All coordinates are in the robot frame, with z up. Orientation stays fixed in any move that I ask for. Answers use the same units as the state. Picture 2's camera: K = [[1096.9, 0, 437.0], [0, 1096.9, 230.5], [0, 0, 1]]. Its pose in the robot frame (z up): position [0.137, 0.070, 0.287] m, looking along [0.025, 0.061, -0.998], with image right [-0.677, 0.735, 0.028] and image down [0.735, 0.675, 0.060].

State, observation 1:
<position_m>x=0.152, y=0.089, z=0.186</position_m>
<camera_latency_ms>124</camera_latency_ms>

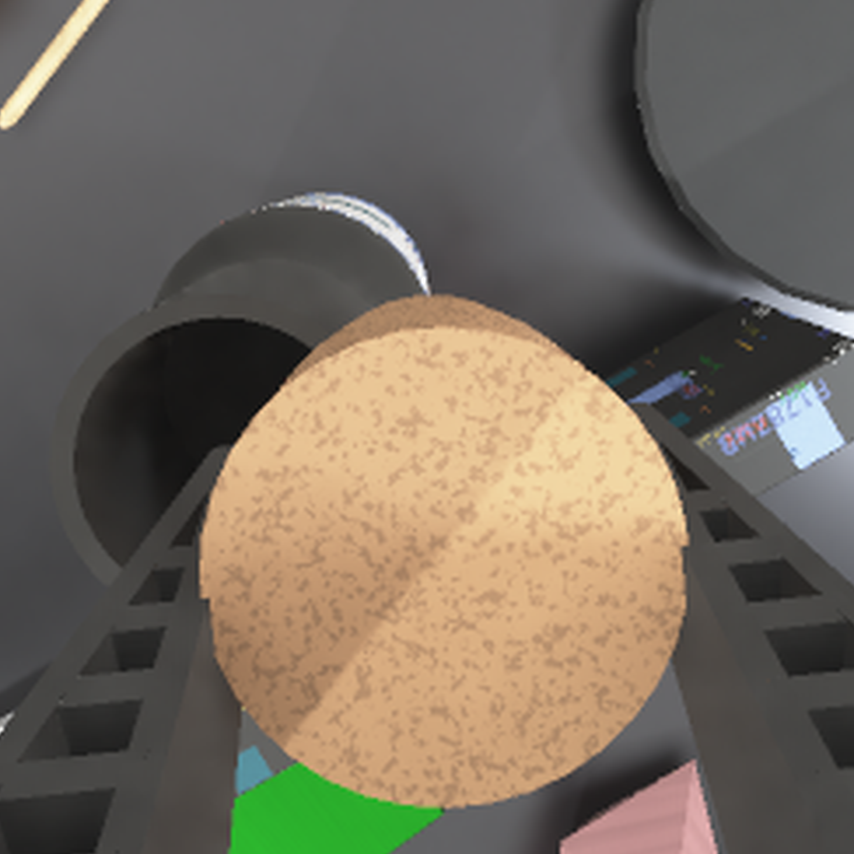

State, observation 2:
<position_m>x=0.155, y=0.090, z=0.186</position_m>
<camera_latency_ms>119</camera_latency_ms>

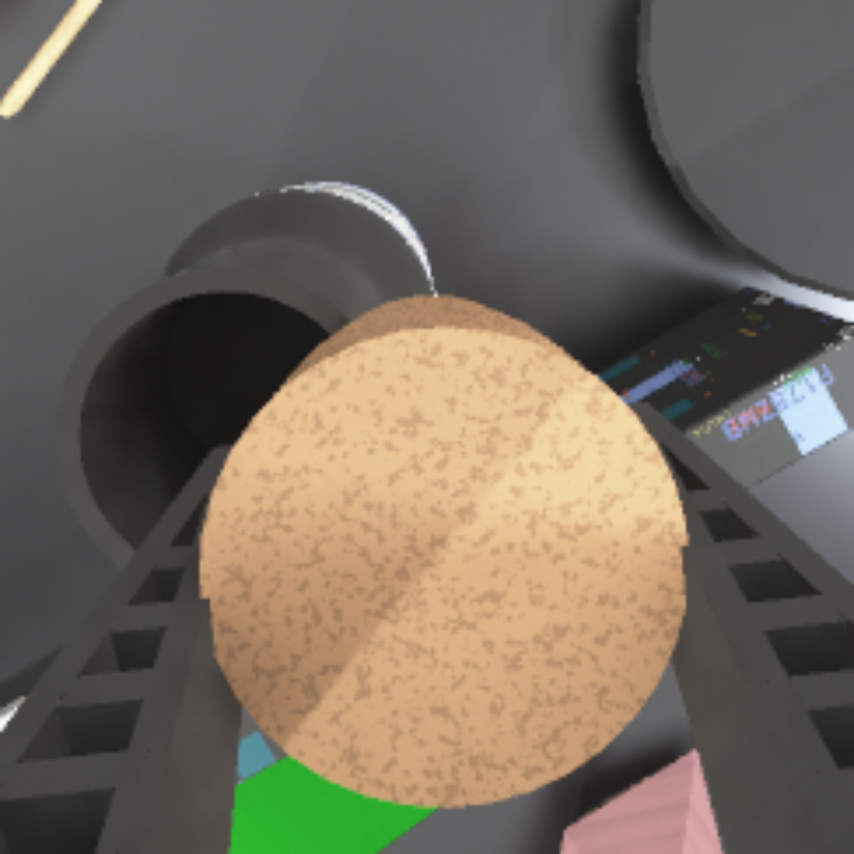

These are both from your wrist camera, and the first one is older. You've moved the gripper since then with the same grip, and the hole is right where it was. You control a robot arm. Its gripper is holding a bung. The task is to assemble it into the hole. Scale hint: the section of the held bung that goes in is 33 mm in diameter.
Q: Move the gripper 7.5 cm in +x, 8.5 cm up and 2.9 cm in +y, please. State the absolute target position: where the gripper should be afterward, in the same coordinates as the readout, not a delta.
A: x=0.230, y=0.119, z=0.271
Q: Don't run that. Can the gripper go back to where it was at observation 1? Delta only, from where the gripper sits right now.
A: x=-0.003, y=-0.001, z=0.000
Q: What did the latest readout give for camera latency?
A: 119 ms
